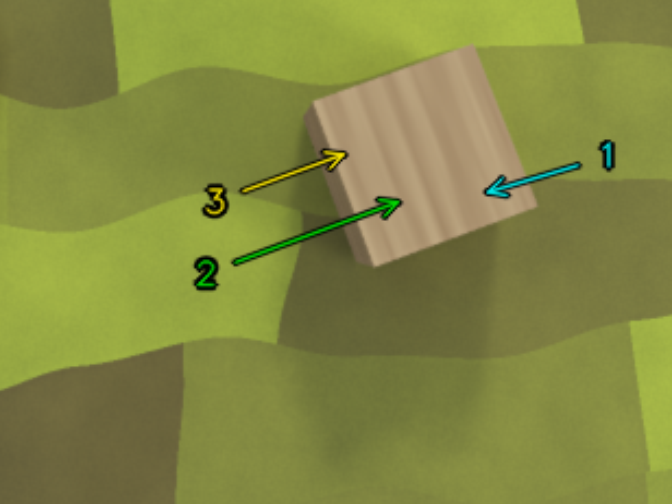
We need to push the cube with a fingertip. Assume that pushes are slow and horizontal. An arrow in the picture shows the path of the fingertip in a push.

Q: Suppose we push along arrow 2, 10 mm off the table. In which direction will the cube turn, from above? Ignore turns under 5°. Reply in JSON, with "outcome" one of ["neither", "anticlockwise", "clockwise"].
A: {"outcome": "anticlockwise"}
